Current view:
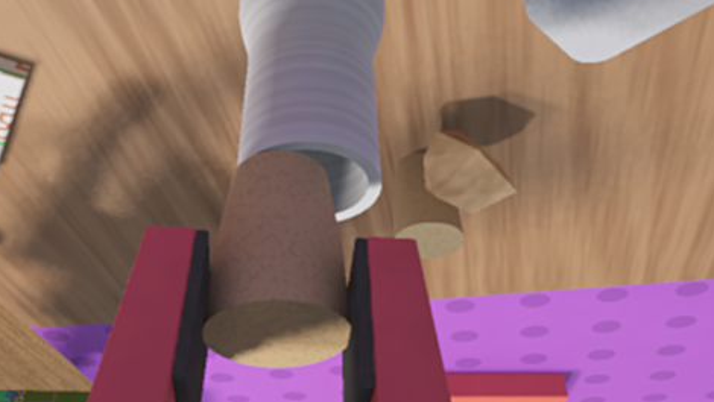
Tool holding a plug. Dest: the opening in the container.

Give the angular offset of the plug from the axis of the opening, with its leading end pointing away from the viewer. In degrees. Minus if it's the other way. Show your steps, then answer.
Leading end at (280, 180)
20 mm back along its center line: (278, 296)
If it were straight, that would be at (273, 299)
The difference has a component of 2.3 px toward the viewer
At about 3.21 px/mm, that's 2.3 / 3.21 = 0.7 mm
Its back end leans asin(0.7 / 20) = 2° that way, so its leading end points away from the viewer
Answer: 2
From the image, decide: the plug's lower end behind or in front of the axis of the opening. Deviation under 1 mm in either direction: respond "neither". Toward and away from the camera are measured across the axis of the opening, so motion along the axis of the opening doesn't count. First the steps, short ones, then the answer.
Leading end at (280, 180), opening at (308, 185)
Gap along the axis ≈ 0.8 mm
Pushed straight in, it lands at (280, 175)
Its miss has a component of 8.7 px toward the viewer
Scale that way ≈ 3.46 px/mm
Offset = 8.7 / 3.46 = 2.5 mm
Answer: in front
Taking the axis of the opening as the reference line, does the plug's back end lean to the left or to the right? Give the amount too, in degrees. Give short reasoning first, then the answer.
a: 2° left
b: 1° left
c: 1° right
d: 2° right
Leading end at (280, 180)
20 mm back along its center line: (278, 296)
If it were straight, that would be at (273, 299)
The difference has a component of 4.5 px to the right
At about 7.05 px/mm, that's 4.5 / 7.05 = 0.6 mm
Its back end leans asin(0.6 / 20) = 2° that way, so its leading end points to the left
Answer: d
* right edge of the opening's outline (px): (368, 187)
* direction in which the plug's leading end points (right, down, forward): [-0.01, -0.67, 0.74]
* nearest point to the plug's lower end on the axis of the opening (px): (308, 189)
